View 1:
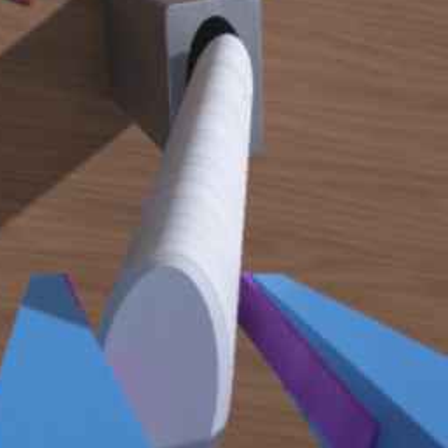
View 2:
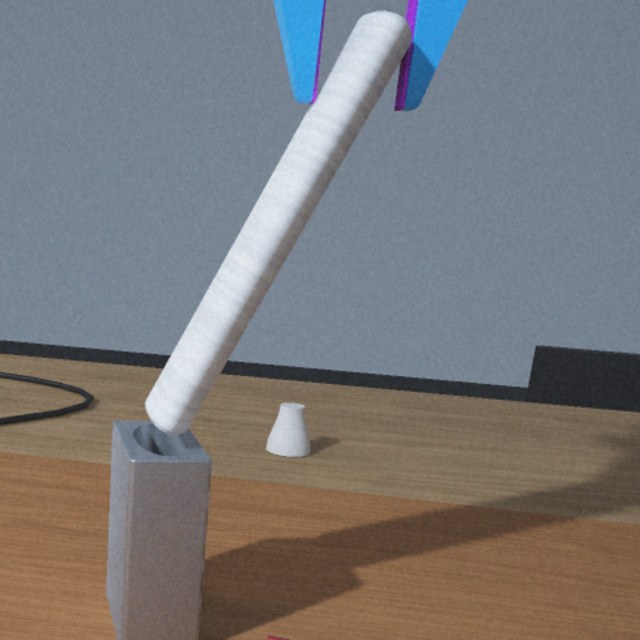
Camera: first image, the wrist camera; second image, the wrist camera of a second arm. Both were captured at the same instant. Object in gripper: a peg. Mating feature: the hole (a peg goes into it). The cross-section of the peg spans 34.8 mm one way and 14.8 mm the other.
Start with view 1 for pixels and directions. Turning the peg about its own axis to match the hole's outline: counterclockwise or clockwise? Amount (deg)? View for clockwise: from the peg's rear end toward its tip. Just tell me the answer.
9.6° counterclockwise
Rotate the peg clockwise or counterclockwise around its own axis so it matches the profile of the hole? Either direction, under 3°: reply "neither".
counterclockwise
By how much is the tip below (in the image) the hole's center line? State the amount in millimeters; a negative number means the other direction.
3.3
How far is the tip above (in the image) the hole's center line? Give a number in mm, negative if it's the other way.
-3.3
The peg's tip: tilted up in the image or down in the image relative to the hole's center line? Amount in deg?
0.3° down
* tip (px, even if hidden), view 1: (218, 101)
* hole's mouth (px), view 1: (215, 82)
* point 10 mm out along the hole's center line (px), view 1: (232, 93)
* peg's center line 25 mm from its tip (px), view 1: (212, 131)
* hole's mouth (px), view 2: (159, 439)
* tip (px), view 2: (164, 418)
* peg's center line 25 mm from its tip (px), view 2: (205, 346)
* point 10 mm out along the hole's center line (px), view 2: (161, 406)
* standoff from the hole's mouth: 5.8 mm
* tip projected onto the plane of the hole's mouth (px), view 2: (163, 436)
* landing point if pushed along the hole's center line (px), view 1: (209, 94)
